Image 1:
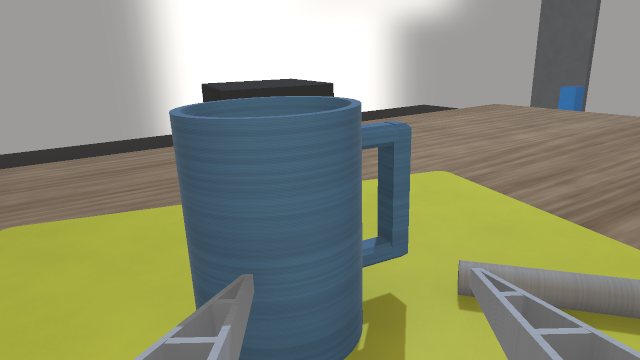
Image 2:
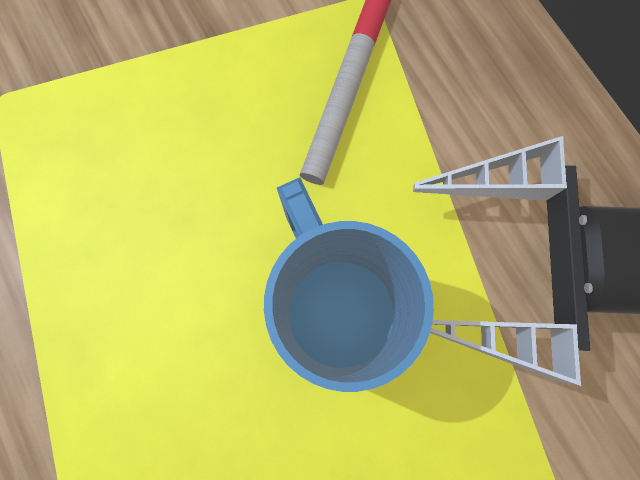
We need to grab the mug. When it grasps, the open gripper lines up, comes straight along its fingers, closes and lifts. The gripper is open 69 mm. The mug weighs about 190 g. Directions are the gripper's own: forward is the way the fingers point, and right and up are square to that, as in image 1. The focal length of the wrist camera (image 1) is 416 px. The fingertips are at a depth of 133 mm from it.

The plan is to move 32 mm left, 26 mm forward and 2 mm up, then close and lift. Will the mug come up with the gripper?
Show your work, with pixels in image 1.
Open fingertips: [180, 245] and [362, 240]
Their height above the table: 43 mm
Way in: clear.
The fingers overlap it by 24 mm from their tips.
Width at the pads: 63 mm
Once gripped, the pads press on it about 20° from head-on.
Weight: about 190 g
Center of mass: [291, 232]
The pads can hold that.
Answer: Yes

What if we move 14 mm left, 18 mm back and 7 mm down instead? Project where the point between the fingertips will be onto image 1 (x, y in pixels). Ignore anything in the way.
[318, 337]

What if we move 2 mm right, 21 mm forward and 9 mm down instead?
[360, 273]

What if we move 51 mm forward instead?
[351, 219]

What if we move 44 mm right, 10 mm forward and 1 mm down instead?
[488, 263]

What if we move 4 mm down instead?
[361, 292]

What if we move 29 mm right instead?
[452, 277]

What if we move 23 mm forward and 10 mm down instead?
[356, 271]
